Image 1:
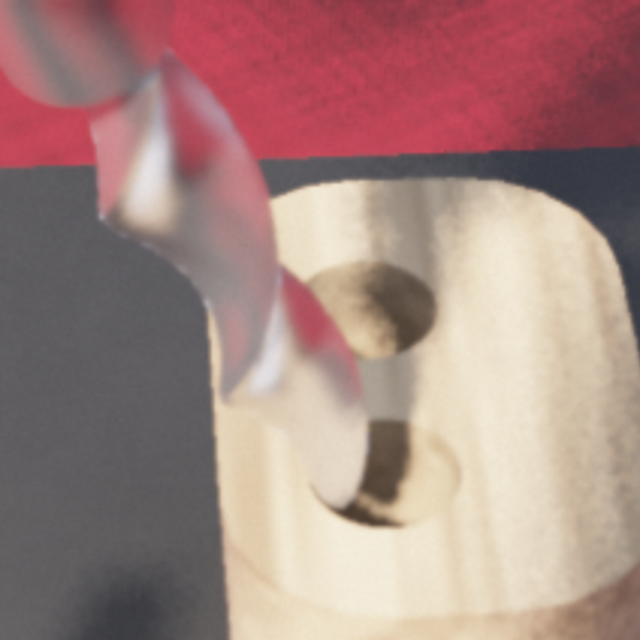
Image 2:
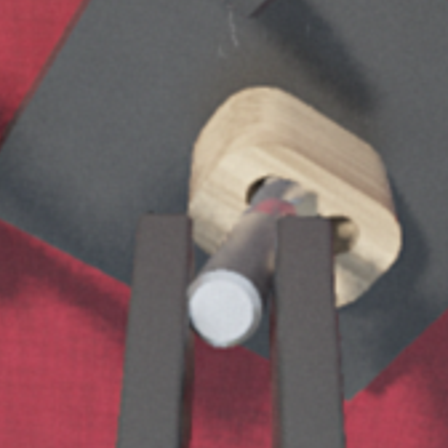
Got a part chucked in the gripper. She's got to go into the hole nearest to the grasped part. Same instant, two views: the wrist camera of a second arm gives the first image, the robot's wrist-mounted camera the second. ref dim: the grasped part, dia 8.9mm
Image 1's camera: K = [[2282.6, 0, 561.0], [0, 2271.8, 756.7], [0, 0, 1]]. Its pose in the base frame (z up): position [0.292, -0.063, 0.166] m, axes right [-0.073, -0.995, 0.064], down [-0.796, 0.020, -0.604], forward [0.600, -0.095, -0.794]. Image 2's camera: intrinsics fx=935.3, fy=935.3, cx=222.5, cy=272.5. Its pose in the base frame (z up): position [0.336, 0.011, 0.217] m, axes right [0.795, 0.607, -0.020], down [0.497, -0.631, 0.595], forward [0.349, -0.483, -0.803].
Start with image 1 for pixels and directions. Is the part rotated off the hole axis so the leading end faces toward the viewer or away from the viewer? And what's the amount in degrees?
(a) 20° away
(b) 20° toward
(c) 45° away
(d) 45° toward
a
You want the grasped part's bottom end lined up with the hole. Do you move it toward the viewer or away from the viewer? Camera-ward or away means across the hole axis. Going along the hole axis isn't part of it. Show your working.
Image 1: leading end at (329, 450), hole at (385, 473)
Image 2: leading end at (285, 190), hole at (270, 197)
Let g be the gap along the axis, d the offset away from image 1's camera, and s the offset to the right in image 1
s ≈ -3.8 mm
In image 1 it looks 1.5 mm out along the axis: 0.7 g + 0.72 d + 0.01 s = 1.5
In image 2 it looks 3.0 mm across the axis (right is positive): 0.75 d - 0.67 s = 3.0
Solving: g = 1.6 mm, d = 0.6 mm
=> toward
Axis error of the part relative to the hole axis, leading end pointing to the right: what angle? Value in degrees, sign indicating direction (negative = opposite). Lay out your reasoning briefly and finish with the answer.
Leading end at (329, 450)
30 mm back along its center line: (202, 229)
If it were straight, that would be at (320, 83)
The difference has a component of 117.2 px to the left
At about 17.72 px/mm, that's 117.2 / 17.72 = 6.6 mm
Its tail end leans asin(6.6 / 30) = 13° that way, so its leading end points to the right
=> 13
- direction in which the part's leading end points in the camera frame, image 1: [0.14, 0.29, 0.95]
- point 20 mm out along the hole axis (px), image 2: (272, 253)
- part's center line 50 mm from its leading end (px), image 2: (258, 241)
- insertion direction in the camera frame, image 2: [0.02, -0.60, 0.80]
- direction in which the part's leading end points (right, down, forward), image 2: [0.15, -0.24, 0.96]
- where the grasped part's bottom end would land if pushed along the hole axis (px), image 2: (284, 186)
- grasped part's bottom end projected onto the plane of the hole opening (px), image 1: (329, 466)
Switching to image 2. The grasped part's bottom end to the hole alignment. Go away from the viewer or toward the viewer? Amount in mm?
away, 2.4 mm
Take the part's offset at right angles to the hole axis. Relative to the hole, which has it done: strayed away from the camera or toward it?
toward
